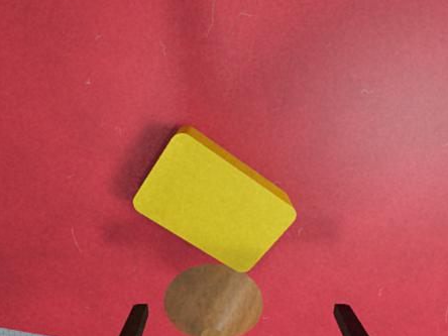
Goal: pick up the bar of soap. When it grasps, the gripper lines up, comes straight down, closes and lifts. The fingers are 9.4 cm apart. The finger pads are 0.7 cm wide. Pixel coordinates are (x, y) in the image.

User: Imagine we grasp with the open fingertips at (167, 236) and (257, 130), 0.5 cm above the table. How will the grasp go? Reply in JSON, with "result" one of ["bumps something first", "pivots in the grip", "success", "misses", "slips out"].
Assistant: {"result": "success"}
